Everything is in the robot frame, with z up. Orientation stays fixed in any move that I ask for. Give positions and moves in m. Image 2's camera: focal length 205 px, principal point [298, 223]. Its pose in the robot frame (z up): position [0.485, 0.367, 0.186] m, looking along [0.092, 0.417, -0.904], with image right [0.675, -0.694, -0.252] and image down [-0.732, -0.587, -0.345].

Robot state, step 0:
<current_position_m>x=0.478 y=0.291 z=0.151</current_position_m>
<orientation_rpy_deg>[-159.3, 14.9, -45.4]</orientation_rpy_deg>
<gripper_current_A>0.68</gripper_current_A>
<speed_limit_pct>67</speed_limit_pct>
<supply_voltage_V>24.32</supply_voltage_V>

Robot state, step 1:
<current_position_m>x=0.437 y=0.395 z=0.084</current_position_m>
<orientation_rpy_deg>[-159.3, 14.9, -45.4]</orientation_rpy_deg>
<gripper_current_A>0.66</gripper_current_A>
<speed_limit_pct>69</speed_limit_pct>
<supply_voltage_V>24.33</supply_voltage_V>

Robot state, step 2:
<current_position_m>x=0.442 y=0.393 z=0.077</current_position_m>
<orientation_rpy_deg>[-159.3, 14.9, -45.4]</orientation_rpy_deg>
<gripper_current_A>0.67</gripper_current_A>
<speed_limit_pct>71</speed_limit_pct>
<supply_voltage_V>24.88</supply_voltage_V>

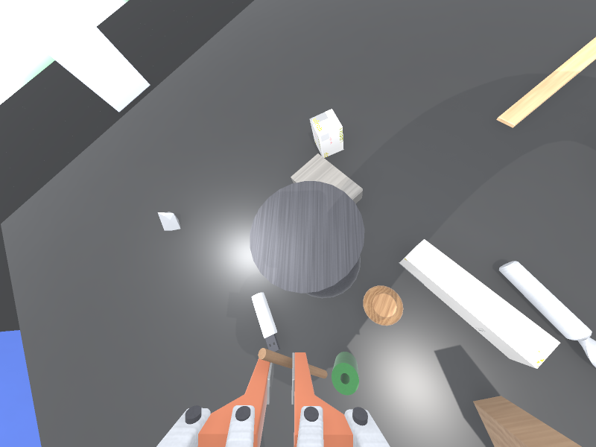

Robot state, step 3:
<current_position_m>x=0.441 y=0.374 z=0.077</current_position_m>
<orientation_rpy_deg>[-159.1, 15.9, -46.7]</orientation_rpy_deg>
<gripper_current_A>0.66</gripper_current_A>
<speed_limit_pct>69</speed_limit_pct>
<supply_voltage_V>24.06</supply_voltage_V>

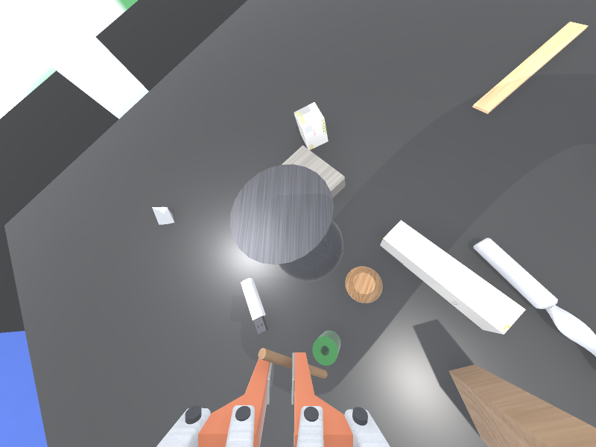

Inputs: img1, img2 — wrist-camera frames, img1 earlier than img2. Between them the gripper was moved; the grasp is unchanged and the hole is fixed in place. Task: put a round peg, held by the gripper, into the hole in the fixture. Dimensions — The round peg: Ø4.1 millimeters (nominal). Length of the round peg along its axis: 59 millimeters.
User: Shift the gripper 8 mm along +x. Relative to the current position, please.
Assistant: x=0.008 y=0.000 z=0.000
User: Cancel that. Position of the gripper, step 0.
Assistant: x=0.478 y=0.291 z=0.151
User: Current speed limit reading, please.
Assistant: 69%
